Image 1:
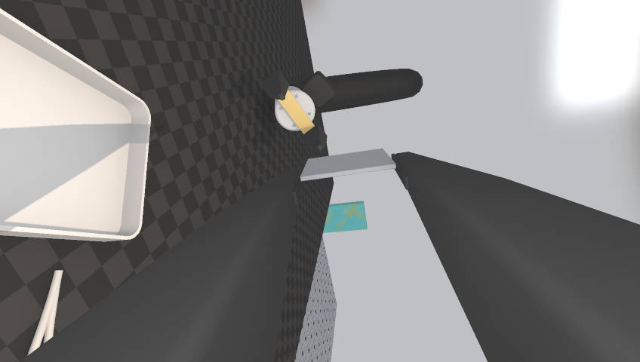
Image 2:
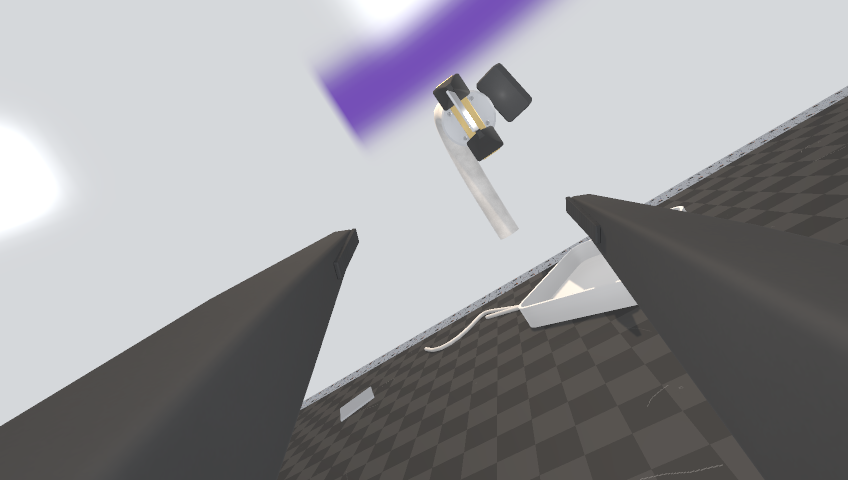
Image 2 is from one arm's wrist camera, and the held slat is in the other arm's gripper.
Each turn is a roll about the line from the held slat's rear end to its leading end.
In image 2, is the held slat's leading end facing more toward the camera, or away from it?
toward
